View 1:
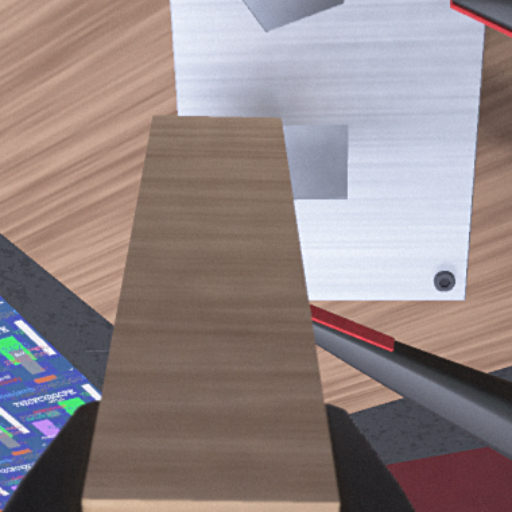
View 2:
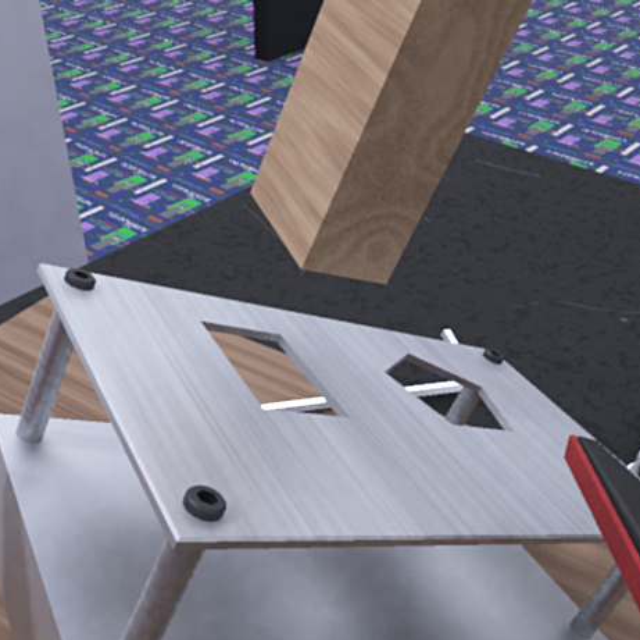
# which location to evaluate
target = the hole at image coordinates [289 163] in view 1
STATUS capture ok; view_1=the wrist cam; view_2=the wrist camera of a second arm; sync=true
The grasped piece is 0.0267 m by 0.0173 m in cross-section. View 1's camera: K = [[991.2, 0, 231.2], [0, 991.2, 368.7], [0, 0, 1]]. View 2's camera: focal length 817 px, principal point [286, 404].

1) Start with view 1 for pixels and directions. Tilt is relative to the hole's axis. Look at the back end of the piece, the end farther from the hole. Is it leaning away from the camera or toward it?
Away

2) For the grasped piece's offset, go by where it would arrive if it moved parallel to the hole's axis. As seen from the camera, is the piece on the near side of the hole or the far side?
near

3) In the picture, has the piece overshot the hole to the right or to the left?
It has overshot to the left.

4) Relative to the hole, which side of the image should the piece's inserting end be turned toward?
Right

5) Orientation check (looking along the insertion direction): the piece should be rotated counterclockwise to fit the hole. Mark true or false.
True

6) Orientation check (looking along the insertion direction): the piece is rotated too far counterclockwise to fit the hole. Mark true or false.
False
